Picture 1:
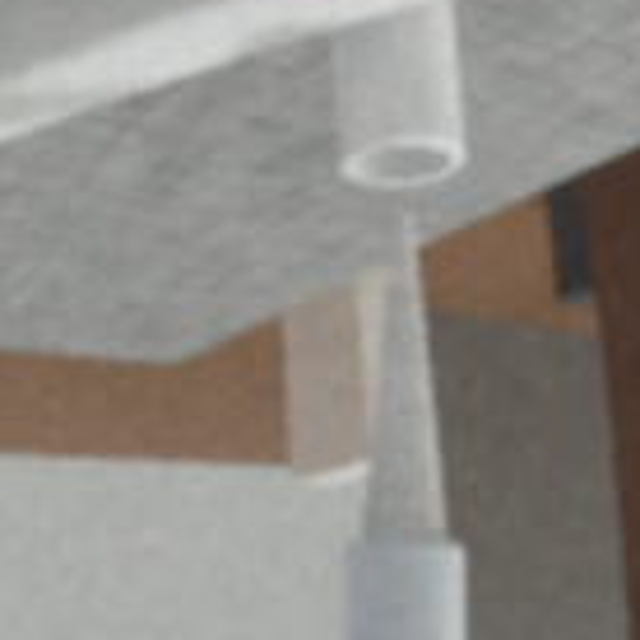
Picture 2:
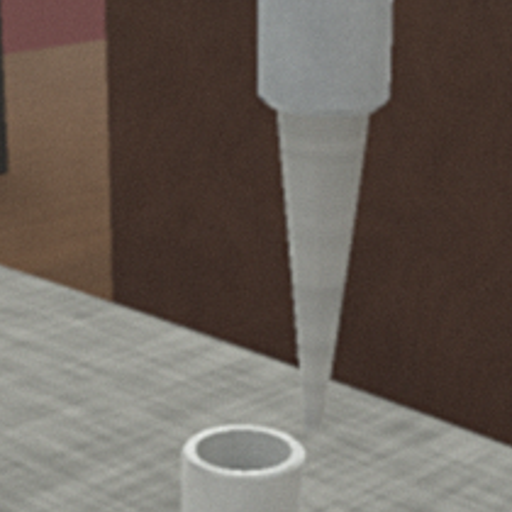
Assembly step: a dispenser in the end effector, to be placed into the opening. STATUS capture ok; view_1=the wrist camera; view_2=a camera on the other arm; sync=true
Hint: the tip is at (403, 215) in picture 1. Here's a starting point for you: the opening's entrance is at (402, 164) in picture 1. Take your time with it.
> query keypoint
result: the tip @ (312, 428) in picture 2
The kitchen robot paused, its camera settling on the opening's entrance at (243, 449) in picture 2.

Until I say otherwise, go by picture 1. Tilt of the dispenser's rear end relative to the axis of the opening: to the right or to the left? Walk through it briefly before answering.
Tip at (403, 215)
30 mm back along its center line: (403, 478)
If it were straight, that would be at (423, 477)
The difference has a component of 20.1 px to the left
At about 9.17 px/mm, that's 20.1 / 9.17 = 2.2 mm
Its rear end leans asin(2.2 / 30) = 4° that way, so its tip points to the right
So: left
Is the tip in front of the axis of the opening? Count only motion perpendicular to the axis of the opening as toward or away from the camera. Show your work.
Picture 1: tip at (403, 215), opening at (402, 164)
Picture 2: tip at (312, 428), opening at (243, 449)
Let g be the gap along the axis, d the offset away from picture 1's camera, and s the offset to the right in picture 1
s ≈ -0.4 mm
In picture 1 it looks 5.9 mm out along the axis: 0.93 g + 0.38 d = 5.9
In picture 2 it looks 7.6 mm across the axis (right is positive): 1.0 d + 0.06 s = 7.6
Solving: g = 3.2 mm, d = 7.6 mm
So: no
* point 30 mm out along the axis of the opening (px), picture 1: (423, 436)
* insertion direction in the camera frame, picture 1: [-0.07, -0.98, 0.18]
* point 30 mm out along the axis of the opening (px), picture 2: (247, 188)
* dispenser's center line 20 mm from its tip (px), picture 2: (319, 259)
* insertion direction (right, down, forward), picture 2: [0.03, 0.88, 0.48]
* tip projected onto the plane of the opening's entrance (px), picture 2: (311, 454)
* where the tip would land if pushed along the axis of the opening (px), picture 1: (401, 189)
